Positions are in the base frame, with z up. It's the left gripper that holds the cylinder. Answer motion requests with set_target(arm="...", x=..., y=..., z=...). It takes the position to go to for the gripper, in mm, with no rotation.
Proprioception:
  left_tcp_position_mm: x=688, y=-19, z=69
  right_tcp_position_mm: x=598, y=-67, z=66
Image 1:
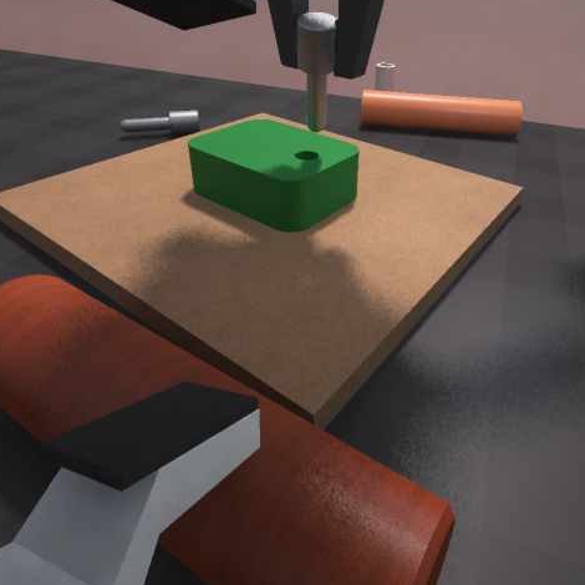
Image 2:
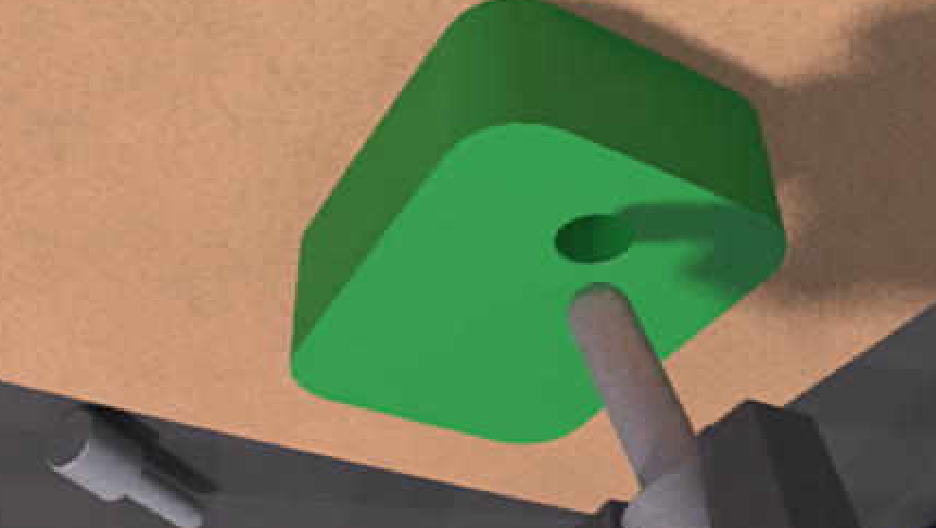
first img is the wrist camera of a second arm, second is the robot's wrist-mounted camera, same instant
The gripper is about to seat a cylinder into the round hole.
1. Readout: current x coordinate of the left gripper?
688 mm
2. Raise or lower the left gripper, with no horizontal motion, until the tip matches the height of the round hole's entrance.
set_target(arm="left", x=688, y=-19, z=58)
